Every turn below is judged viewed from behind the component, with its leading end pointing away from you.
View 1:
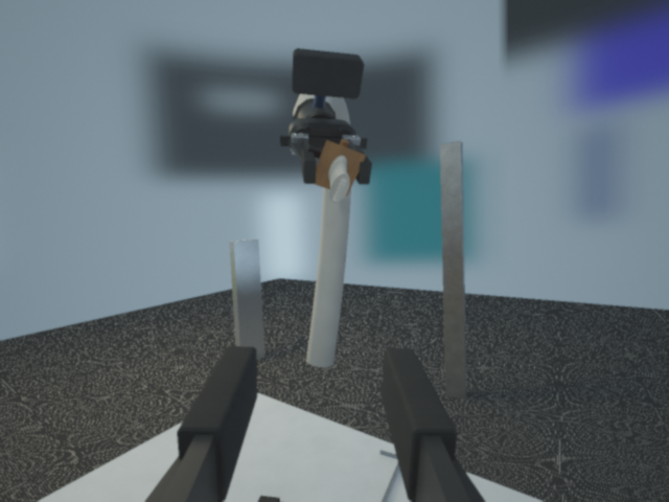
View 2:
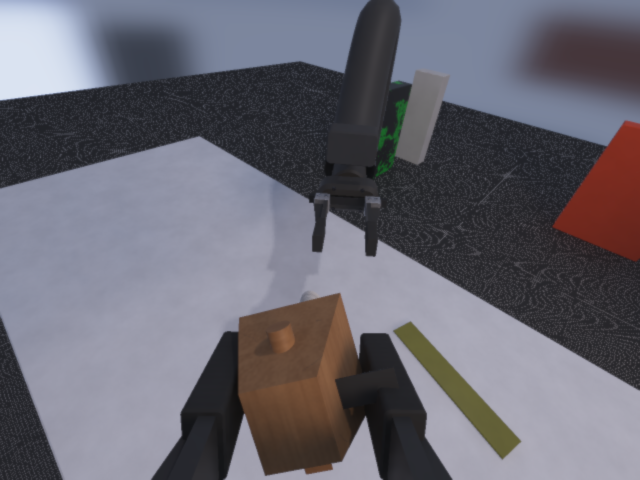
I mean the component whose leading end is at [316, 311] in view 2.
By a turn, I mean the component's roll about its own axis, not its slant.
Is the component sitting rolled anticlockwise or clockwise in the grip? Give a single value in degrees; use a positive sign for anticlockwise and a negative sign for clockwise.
17.2

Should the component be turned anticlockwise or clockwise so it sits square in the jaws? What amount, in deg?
Clockwise, 17.2 degrees
